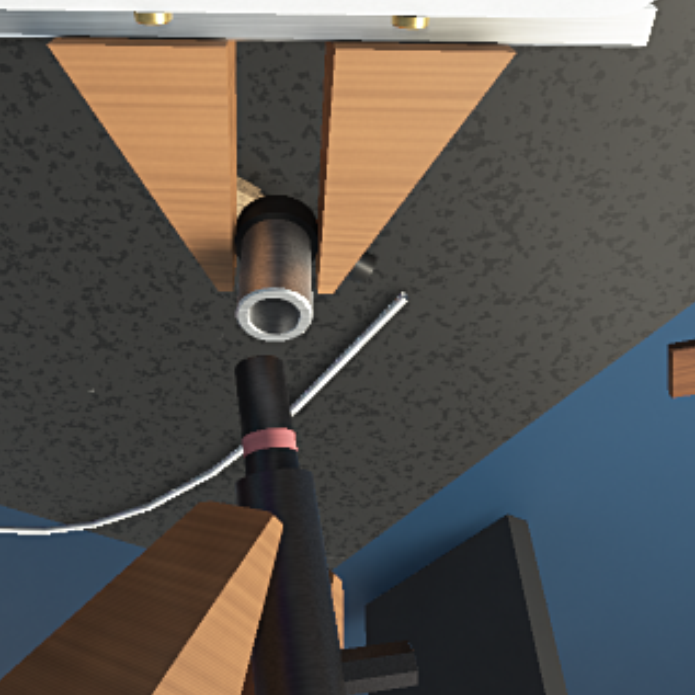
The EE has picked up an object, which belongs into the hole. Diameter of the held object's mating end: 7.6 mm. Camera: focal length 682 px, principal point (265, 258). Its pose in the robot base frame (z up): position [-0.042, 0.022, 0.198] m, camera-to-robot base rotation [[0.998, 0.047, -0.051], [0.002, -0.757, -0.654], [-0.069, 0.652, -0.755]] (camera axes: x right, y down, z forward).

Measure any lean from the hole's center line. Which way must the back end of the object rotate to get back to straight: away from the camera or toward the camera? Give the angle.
Toward the camera, 16°
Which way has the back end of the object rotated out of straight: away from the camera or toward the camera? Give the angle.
Away from the camera, 16°
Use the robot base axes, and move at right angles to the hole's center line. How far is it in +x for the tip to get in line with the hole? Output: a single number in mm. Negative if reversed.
2.1
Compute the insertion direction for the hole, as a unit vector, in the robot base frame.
[-0.04, 0.01, -1.00]
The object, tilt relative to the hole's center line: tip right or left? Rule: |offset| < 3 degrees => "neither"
Left
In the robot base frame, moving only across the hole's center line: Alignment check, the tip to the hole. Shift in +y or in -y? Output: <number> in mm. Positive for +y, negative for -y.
-1.4
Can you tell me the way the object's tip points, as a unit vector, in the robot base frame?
[-0.19, 0.28, -0.94]
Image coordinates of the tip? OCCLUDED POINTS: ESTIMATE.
(258, 365)
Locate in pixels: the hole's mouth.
(274, 317)
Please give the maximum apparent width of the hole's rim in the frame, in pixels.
52
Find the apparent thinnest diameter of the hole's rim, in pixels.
36
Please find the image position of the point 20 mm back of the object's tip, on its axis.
(276, 498)
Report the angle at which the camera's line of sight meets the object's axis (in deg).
66
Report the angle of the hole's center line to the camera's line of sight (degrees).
46
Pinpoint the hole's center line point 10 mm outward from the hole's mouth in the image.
(272, 363)
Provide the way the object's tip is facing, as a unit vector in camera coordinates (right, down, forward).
[-0.12, -0.83, 0.54]
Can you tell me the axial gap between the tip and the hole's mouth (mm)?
11.7
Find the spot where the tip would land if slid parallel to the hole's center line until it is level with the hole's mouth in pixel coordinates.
(261, 311)
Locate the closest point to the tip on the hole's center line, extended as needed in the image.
(272, 371)
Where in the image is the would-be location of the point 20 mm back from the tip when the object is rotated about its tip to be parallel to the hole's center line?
(252, 483)
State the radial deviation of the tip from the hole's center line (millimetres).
2.5
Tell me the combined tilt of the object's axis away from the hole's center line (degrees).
18
